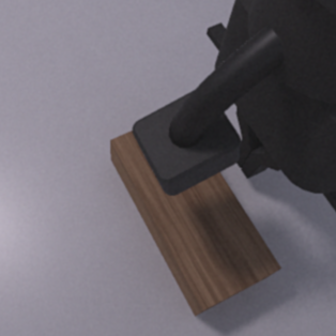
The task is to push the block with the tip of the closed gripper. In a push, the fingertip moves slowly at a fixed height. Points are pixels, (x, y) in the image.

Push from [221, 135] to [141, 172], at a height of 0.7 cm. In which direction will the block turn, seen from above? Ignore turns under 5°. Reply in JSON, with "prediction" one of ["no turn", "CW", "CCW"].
{"prediction": "CCW"}
